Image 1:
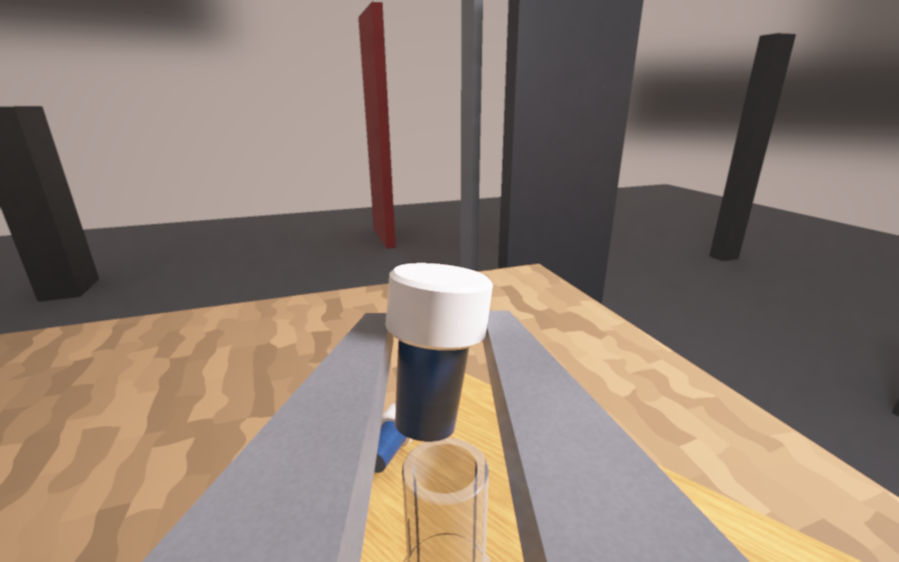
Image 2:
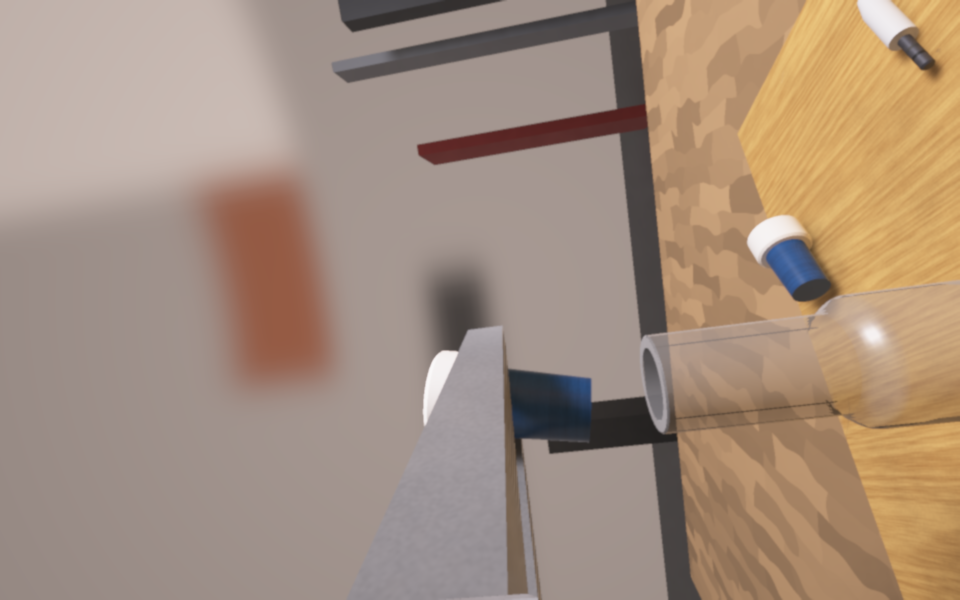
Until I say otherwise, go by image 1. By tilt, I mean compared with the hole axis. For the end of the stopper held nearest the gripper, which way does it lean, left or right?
right
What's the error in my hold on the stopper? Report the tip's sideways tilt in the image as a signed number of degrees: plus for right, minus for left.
-7.1°
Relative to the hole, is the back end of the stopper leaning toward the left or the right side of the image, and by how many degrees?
Toward the right side, 7.1 degrees
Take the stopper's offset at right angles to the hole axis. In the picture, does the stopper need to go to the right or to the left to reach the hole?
It needs to go to the right.
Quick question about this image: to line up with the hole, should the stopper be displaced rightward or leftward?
It should be displaced rightward.
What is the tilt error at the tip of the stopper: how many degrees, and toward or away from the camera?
8.8° toward the camera
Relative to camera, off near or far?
Near
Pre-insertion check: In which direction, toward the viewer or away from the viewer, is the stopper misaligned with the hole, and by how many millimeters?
Toward the viewer, 0.7 mm
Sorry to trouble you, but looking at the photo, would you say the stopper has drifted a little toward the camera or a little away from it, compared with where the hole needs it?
toward
